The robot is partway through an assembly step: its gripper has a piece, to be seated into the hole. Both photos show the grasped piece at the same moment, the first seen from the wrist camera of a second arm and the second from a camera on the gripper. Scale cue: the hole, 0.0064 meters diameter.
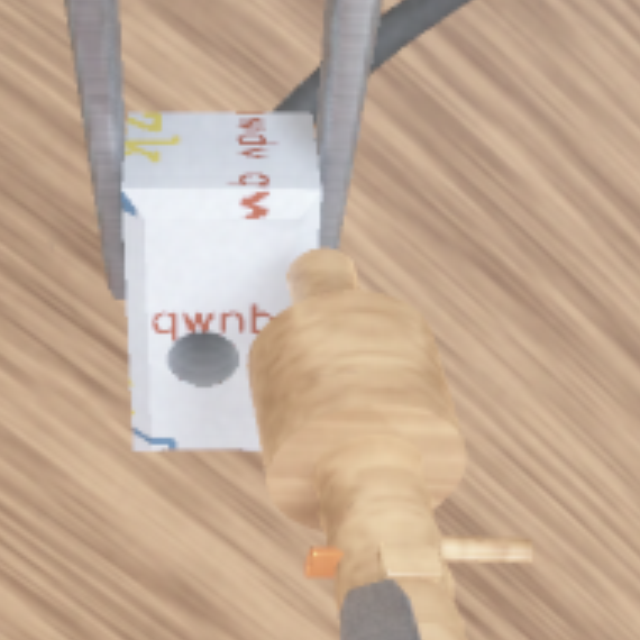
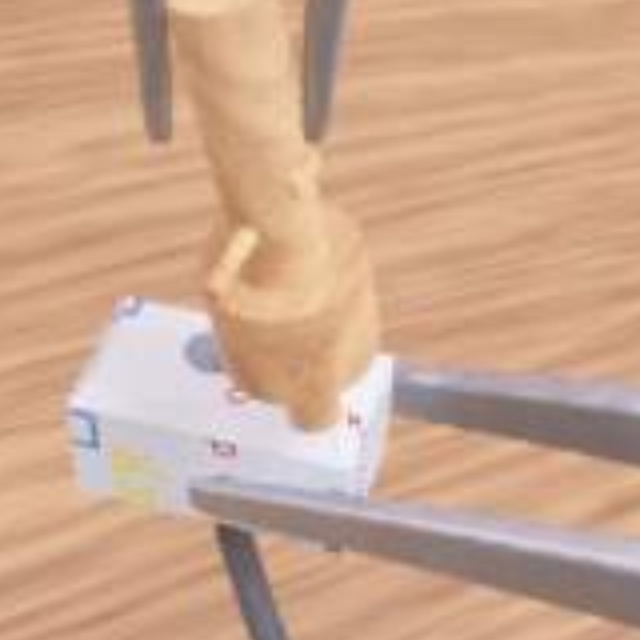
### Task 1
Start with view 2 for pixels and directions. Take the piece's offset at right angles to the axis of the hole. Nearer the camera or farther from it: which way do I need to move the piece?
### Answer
Farther from it.
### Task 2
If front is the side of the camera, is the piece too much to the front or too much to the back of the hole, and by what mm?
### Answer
Too much to the front, 13.2 mm.
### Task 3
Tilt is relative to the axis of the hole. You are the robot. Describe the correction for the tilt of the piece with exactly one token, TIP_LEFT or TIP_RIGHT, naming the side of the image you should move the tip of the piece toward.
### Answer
TIP_LEFT
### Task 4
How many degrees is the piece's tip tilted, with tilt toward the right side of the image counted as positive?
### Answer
9°
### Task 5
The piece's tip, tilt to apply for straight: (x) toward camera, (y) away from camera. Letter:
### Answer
x
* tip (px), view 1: (320, 272)
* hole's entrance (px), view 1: (203, 359)
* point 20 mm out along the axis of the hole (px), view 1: (203, 508)
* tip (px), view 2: (314, 412)
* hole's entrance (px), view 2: (215, 351)
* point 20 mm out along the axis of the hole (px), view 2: (210, 208)
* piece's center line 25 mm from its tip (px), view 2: (276, 236)
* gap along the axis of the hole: 5.1 mm
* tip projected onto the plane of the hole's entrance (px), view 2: (313, 446)
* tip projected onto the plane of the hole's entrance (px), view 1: (316, 239)
